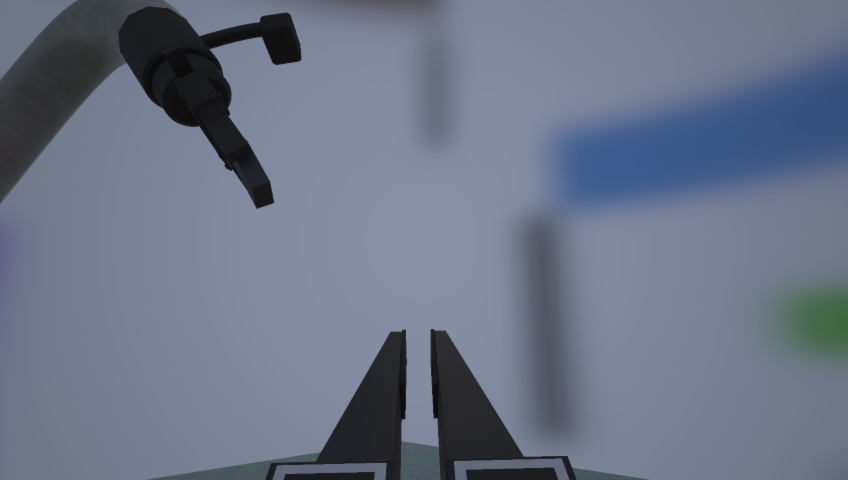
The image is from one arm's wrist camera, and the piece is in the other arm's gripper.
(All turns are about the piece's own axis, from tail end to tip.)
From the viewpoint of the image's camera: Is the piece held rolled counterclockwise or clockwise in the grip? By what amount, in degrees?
clockwise, 10°
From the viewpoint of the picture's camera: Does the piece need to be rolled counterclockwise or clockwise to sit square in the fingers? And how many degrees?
counterclockwise, 10°
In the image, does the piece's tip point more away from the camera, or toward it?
toward
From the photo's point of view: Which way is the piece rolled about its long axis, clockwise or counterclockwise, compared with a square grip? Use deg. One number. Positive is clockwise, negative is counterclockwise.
10
